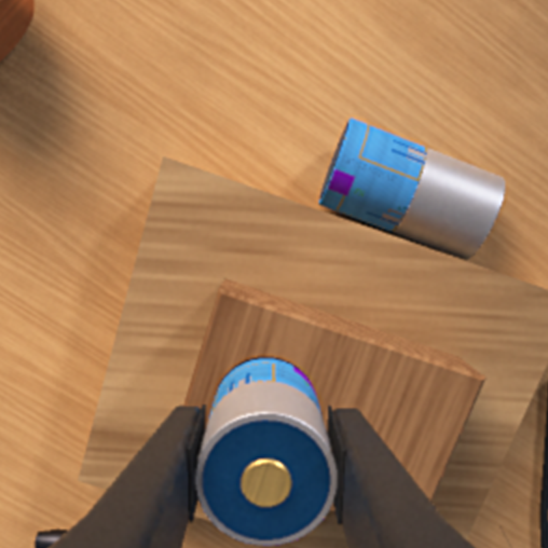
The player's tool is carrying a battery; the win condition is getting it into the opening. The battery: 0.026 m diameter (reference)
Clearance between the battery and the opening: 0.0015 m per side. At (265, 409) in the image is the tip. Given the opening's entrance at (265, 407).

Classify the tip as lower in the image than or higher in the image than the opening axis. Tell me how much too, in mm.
5 mm higher

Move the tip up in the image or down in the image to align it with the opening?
Down

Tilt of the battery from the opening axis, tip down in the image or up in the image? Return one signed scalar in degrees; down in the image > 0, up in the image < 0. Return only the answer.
0

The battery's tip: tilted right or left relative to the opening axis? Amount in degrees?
0 deg
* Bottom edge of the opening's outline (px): (265, 456)

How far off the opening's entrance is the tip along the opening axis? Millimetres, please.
Hard to tell from nearly end-on: about 19 to 40 mm. A side view would settle it.
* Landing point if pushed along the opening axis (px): (266, 389)
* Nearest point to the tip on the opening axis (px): (265, 430)
